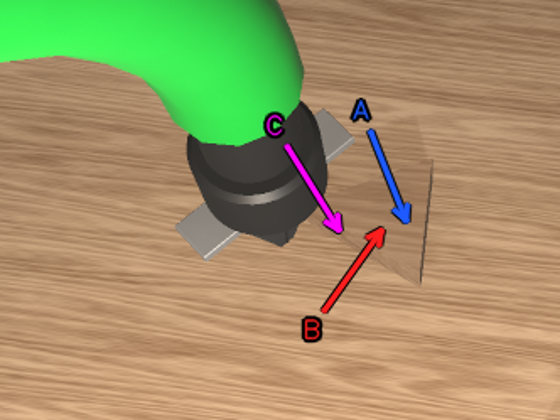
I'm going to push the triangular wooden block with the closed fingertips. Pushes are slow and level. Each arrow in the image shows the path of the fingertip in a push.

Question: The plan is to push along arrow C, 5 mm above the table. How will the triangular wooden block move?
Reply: It slides, and turns counterclockwise by about 25° (seen from above).

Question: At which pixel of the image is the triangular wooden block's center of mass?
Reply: [386, 219]
